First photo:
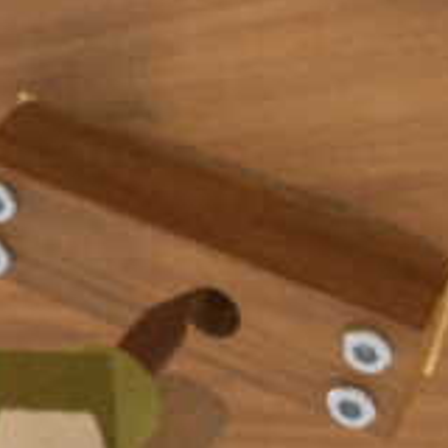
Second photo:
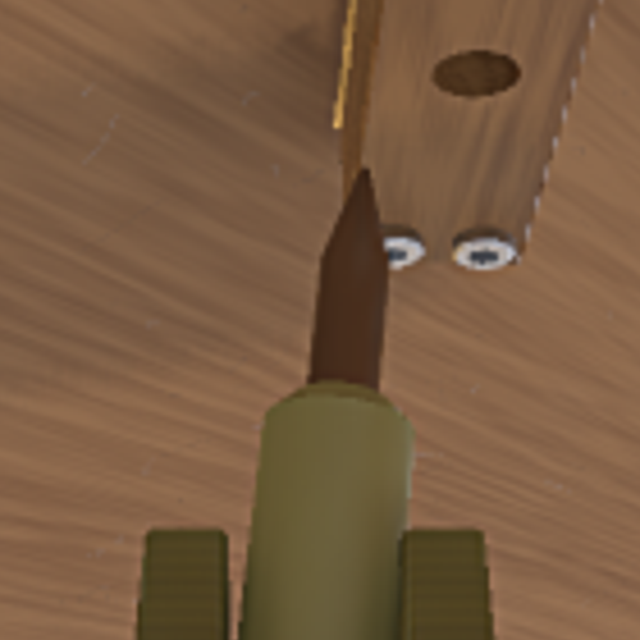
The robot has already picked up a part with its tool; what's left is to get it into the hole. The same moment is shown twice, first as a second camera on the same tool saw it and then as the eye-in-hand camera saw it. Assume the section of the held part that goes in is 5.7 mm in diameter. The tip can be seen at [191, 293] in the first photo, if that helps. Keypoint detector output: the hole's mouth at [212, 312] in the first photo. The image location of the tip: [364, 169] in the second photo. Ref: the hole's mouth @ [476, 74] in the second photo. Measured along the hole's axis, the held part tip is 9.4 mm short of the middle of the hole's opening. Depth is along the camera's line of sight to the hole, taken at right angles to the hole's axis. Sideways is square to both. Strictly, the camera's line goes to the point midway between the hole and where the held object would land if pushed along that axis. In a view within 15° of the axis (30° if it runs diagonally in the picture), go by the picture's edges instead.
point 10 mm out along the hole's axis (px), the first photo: [180, 359]
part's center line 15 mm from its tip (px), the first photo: [138, 357]
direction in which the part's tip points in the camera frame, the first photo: [0.46, -0.34, 0.82]
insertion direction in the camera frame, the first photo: [0.47, -0.43, 0.77]
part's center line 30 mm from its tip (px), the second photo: [330, 518]
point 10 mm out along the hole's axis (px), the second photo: [481, 177]
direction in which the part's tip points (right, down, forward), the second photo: [0.10, -0.85, 0.52]
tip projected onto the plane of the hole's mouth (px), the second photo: [363, 73]
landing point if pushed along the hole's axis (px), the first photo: [221, 251]

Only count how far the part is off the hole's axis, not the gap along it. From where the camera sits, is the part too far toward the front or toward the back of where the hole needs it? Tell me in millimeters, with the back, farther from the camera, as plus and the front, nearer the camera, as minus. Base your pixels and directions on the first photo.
-9 mm

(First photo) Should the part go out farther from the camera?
Yes
